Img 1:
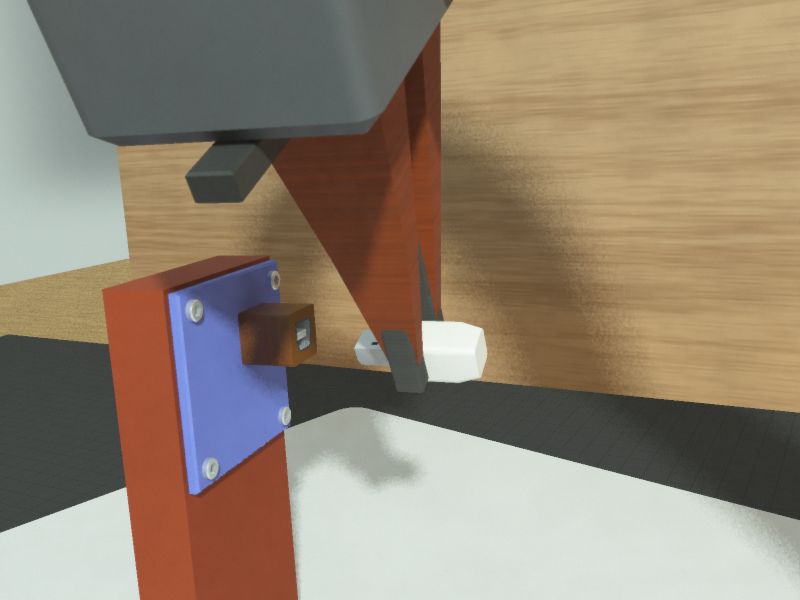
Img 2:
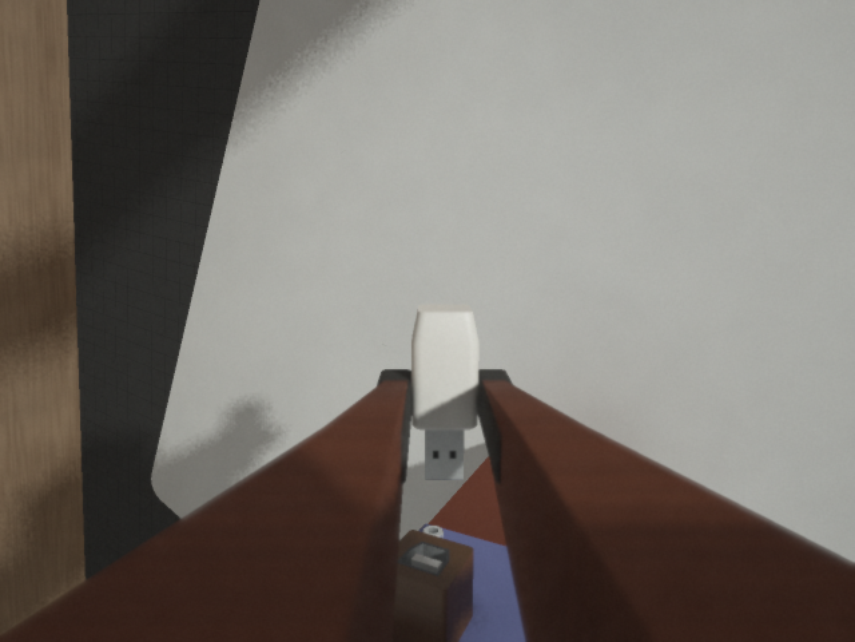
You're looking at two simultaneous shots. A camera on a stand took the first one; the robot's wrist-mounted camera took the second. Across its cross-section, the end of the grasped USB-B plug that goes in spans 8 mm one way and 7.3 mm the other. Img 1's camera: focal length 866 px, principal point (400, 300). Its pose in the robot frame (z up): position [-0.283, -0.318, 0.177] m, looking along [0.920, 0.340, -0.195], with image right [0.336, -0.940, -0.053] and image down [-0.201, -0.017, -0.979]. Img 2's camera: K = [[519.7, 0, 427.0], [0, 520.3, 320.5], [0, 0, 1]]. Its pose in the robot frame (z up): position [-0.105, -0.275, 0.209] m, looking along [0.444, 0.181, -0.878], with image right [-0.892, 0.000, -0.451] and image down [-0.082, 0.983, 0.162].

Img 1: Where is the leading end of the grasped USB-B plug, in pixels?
(360, 348)
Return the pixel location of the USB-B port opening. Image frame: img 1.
(303, 334)
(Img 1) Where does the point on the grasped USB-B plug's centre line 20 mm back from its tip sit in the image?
(427, 351)
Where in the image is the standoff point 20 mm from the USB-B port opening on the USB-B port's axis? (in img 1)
(366, 336)
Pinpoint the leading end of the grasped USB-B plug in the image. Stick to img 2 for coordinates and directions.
(443, 472)
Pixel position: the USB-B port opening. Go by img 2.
(426, 557)
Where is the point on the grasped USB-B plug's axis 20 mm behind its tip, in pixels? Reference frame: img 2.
(444, 382)
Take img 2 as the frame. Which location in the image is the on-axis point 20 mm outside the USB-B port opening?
(426, 471)
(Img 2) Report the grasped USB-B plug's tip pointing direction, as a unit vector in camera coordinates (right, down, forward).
[0.00, 0.98, 0.18]
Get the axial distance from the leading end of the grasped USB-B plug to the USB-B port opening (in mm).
19.1
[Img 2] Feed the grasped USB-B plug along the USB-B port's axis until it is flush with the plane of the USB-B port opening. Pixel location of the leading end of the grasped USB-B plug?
(443, 553)
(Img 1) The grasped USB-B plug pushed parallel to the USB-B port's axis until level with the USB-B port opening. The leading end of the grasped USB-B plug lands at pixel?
(300, 346)
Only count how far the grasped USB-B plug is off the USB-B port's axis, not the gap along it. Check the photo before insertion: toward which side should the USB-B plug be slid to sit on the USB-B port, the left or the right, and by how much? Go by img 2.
The left, 3.6 mm
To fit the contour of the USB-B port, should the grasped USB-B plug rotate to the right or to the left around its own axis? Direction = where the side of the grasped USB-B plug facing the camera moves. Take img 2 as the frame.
left
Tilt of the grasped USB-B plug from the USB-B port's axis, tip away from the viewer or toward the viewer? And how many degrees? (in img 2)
0 degrees
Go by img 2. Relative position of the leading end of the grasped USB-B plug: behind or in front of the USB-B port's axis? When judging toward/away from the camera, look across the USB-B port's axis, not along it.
behind
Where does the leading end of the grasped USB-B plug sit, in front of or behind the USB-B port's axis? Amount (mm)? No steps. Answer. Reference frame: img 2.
1.4 mm behind
